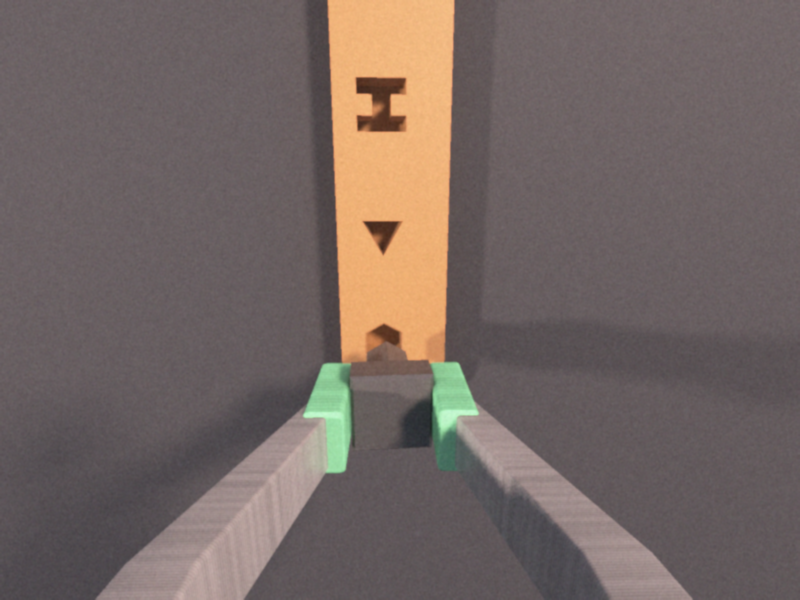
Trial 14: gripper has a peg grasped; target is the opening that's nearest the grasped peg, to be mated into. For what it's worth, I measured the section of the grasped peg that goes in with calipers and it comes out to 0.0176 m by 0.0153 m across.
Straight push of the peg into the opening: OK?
Yes. It's lined up and straight, so guide it straight in.
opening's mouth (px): (384, 343)
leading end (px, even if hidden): (386, 361)
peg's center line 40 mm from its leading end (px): (392, 413)
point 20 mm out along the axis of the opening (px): (386, 361)
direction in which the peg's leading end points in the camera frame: [-0.08, -0.25, 0.96]
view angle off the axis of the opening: 21°
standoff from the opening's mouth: 2.0 cm
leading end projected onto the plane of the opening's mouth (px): (384, 343)
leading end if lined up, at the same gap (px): (386, 361)
